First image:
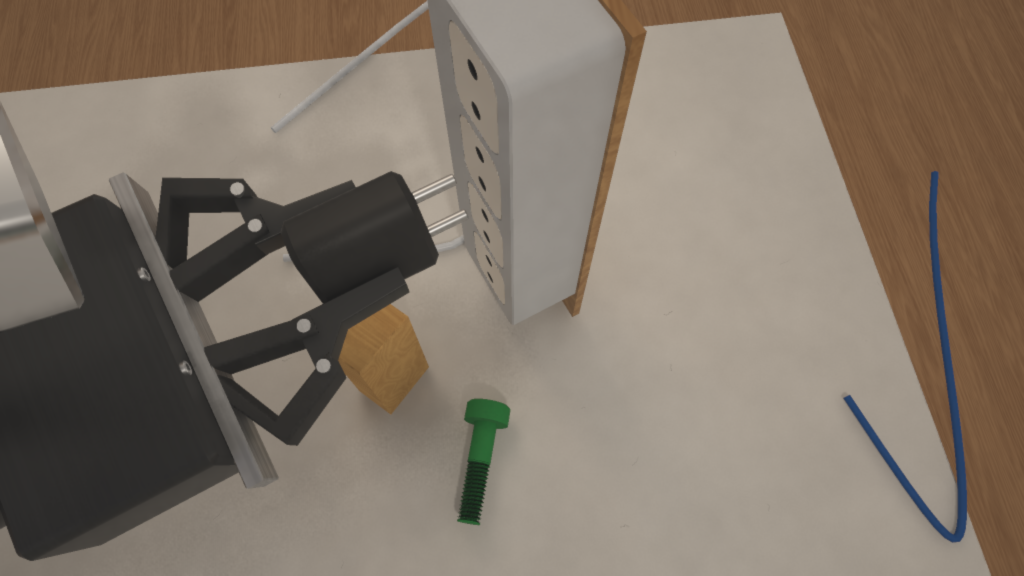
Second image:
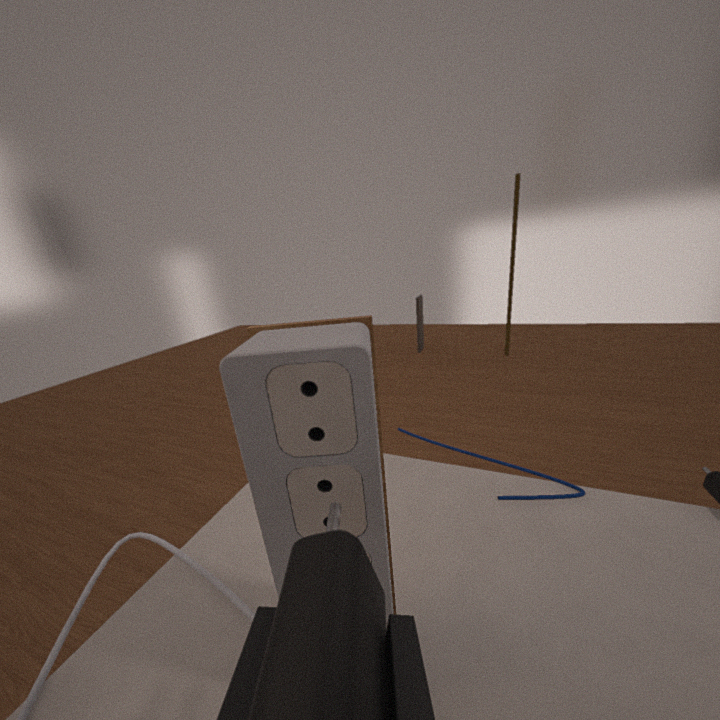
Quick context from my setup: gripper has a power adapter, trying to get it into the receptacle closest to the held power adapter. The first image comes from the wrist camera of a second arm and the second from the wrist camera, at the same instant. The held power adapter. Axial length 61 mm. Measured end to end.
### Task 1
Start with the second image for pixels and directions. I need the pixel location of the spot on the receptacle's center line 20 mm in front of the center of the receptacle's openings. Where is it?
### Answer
(321, 547)

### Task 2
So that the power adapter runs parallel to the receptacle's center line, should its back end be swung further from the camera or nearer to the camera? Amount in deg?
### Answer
nearer, 4°

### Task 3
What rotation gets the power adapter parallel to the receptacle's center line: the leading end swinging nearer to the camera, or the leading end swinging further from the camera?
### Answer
further

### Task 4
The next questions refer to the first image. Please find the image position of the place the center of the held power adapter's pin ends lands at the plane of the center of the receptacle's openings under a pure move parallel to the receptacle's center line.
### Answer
(491, 182)

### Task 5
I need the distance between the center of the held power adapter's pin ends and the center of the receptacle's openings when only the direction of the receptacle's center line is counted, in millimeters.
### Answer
12 mm

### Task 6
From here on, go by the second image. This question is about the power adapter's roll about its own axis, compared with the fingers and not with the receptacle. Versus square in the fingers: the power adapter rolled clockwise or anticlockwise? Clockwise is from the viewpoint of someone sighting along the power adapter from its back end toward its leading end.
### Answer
anticlockwise

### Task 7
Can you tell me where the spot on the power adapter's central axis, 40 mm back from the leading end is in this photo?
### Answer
(331, 660)

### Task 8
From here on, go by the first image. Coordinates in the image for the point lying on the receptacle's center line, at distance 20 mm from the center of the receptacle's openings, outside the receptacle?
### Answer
(432, 192)

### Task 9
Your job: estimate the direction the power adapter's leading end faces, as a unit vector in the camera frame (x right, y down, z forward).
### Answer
[0.89, -0.45, 0.11]

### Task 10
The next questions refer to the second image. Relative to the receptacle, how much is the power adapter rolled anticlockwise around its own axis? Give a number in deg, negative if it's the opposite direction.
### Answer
13

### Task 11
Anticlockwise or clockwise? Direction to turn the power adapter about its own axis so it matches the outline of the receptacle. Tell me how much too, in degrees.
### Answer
clockwise, 13°

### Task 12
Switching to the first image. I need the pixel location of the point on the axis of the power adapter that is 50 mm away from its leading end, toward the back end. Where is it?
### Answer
(333, 258)

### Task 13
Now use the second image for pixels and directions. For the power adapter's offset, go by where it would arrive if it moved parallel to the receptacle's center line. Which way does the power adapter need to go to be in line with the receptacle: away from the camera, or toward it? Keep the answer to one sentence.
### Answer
It needs to go away from the camera.

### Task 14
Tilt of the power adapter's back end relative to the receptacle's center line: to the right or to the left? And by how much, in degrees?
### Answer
left, 1°

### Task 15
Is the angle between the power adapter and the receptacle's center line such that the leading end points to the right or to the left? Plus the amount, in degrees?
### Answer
right, 1°

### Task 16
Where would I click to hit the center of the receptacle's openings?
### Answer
(327, 504)

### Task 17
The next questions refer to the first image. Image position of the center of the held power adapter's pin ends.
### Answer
(461, 196)

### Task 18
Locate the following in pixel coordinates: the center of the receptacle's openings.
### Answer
(481, 169)

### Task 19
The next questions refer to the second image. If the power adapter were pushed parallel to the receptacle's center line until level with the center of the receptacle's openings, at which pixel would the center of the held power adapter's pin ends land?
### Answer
(346, 499)

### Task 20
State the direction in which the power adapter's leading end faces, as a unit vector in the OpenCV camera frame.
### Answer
[0.03, -0.38, 0.92]

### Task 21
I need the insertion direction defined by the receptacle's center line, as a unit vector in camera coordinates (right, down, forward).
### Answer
[0.01, -0.32, 0.95]

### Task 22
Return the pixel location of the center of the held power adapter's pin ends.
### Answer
(344, 523)

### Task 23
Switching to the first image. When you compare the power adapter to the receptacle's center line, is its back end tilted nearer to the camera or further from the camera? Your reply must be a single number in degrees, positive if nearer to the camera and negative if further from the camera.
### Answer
-4

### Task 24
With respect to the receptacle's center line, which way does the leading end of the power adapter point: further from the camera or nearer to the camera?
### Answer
nearer

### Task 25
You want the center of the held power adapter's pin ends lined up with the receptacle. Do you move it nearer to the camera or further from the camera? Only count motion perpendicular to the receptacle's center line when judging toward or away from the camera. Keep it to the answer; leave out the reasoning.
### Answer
further

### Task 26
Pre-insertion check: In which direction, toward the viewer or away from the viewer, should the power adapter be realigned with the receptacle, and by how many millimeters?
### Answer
Away from the viewer, 6 mm
